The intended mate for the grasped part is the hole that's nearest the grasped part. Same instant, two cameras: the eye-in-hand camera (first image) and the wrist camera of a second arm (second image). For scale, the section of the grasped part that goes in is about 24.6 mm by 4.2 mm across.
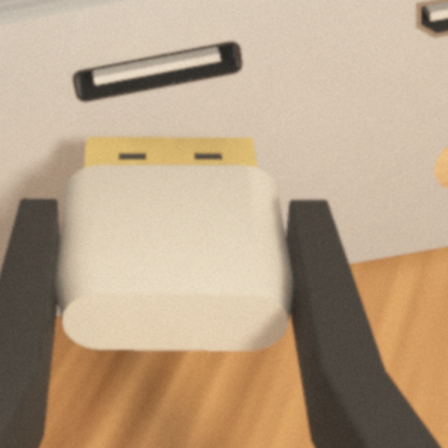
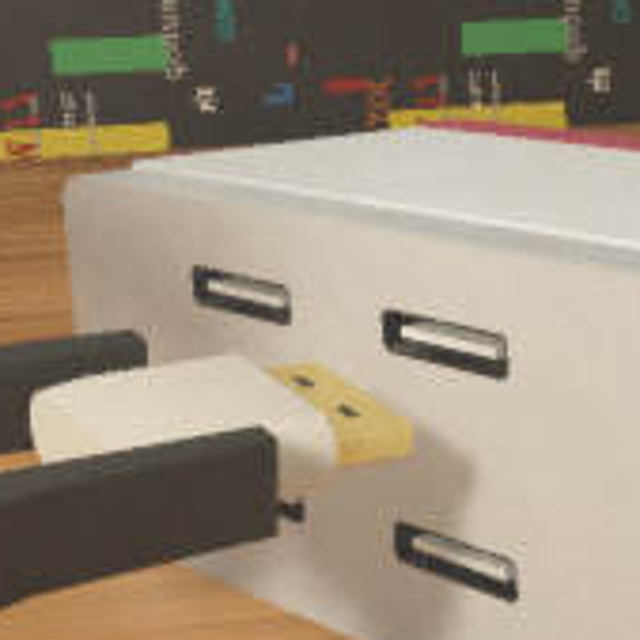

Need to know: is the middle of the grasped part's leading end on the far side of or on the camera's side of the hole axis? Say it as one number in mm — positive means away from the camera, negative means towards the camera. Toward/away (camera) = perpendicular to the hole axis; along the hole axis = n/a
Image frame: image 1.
5.9
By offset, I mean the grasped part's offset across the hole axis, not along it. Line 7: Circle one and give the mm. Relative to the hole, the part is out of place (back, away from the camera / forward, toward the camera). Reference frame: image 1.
Back, away from the camera, 5.9 mm
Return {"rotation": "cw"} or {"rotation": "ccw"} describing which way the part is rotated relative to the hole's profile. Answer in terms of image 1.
{"rotation": "cw"}
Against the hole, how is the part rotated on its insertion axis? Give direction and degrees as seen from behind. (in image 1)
Clockwise 9.2°
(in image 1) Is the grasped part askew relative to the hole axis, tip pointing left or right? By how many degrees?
right, 5.4°
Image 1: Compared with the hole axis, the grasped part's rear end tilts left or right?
left
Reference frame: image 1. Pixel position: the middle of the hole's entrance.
x=157, y=71
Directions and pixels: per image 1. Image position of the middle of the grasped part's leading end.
x=169, y=147
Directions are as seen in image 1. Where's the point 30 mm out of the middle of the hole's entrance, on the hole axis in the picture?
x=181, y=185
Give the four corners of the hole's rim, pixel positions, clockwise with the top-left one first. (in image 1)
x=74, y=73, x=236, y=42, x=240, y=69, x=80, y=100
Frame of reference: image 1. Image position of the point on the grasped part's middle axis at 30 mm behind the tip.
x=173, y=283
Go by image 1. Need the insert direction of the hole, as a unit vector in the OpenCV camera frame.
[-0.05, -0.56, 0.83]
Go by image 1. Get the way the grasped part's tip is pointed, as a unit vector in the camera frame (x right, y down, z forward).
[0.04, -0.56, 0.83]
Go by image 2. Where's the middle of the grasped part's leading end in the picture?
x=362, y=406
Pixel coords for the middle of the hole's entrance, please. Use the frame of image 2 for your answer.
x=442, y=343
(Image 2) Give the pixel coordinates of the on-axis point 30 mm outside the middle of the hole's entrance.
x=237, y=385
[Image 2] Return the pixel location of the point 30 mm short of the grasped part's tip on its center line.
x=133, y=446
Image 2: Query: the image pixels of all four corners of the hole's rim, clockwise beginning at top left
x=383, y=311, x=504, y=338, x=506, y=377, x=385, y=347
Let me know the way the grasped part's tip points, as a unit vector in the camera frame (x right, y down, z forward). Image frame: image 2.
[0.81, -0.16, 0.57]
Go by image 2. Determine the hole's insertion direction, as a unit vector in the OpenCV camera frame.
[0.75, -0.19, 0.64]
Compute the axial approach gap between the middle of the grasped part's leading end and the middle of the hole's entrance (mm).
12.4 mm
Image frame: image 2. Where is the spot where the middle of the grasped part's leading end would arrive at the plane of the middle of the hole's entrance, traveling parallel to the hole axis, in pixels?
x=443, y=388
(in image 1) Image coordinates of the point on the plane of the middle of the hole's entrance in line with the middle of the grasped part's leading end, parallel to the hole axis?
x=160, y=104
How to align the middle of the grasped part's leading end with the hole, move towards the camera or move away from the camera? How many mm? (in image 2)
towards, 2.0 mm
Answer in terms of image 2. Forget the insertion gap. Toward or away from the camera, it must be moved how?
Toward the camera
